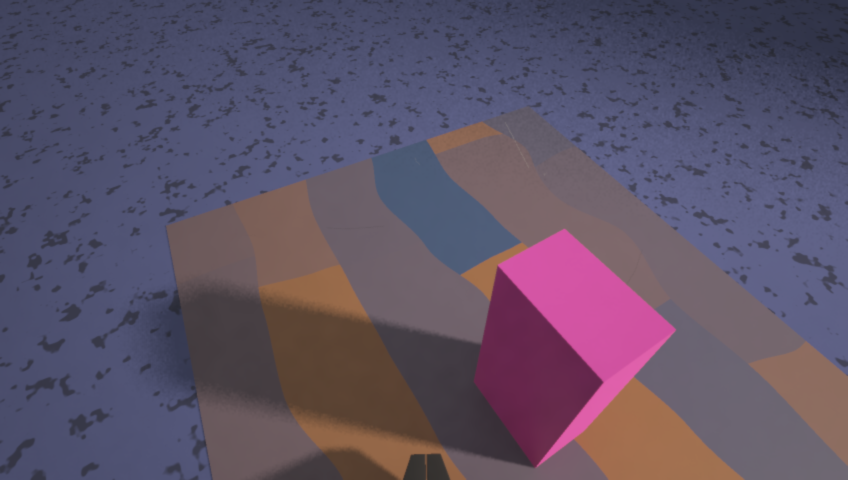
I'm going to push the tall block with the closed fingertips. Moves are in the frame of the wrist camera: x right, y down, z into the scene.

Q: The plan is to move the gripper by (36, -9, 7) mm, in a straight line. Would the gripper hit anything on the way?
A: Yes.
